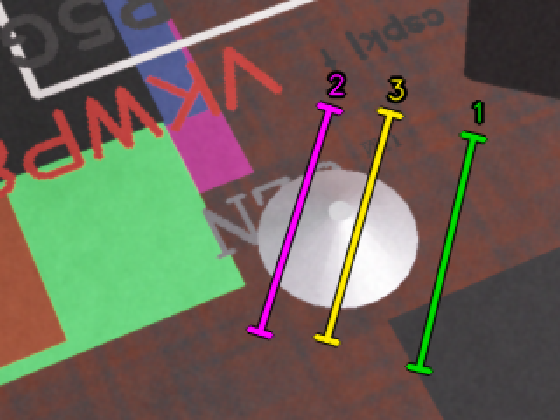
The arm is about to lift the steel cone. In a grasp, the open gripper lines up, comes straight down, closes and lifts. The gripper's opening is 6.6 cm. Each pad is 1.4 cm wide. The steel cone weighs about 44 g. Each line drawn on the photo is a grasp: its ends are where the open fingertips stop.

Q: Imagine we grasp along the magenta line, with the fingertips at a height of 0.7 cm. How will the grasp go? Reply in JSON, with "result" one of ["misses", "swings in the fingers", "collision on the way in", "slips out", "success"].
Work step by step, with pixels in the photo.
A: Open fingertips: (260, 332) and (329, 108)
Way in: clear.
The fingers overlap it by 0.4 cm from their tips.
They meet a corner or a slope.
That's too steep for friction to hold.
Answer: {"result": "slips out"}
